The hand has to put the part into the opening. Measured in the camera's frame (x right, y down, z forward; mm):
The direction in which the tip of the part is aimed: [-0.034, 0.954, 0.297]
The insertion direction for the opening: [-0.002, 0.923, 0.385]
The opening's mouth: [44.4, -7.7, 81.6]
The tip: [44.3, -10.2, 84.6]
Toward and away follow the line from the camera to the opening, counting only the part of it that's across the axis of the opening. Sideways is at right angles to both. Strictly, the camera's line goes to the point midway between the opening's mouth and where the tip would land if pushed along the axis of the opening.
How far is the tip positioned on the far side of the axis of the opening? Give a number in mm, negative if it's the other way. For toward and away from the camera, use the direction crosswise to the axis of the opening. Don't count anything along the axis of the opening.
3.2

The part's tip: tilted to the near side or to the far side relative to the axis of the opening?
Near side

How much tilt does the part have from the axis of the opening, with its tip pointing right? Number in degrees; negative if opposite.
1

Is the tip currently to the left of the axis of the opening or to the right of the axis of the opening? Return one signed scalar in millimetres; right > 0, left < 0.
-1.9
